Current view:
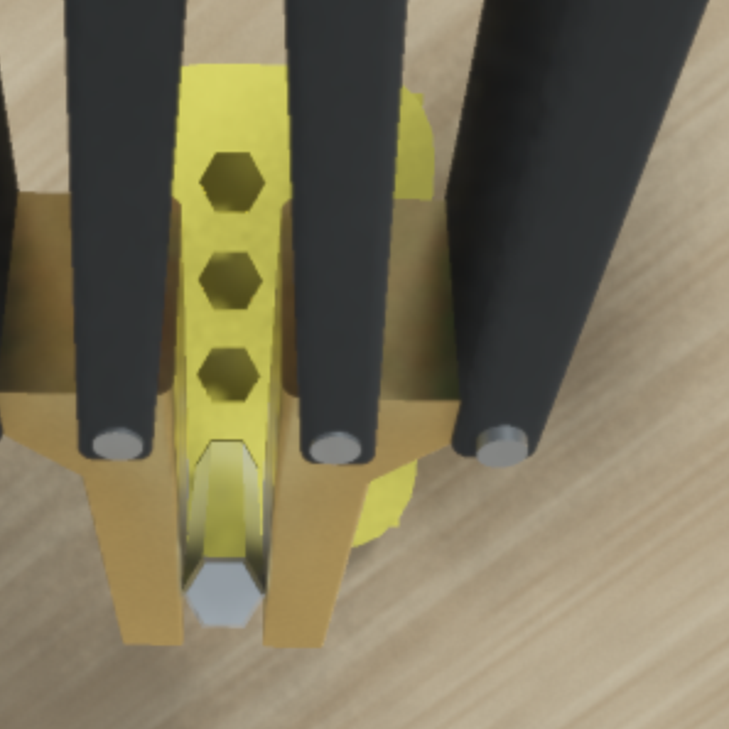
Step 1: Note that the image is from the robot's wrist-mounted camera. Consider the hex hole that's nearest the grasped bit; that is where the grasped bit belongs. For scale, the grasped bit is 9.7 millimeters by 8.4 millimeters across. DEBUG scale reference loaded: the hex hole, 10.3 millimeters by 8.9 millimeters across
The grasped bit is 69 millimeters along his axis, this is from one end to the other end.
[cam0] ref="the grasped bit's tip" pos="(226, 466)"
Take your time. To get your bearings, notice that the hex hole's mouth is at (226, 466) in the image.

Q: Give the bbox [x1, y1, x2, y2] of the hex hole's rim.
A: [196, 439, 256, 493]
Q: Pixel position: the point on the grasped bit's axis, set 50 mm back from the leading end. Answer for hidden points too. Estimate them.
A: (224, 549)
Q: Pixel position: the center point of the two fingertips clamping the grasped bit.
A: (224, 560)
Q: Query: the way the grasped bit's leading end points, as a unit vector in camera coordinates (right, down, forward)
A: [0.01, -0.29, 0.96]
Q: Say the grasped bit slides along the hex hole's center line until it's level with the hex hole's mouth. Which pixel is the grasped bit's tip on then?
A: (226, 466)
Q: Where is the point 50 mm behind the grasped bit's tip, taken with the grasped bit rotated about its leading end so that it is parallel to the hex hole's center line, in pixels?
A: (224, 550)
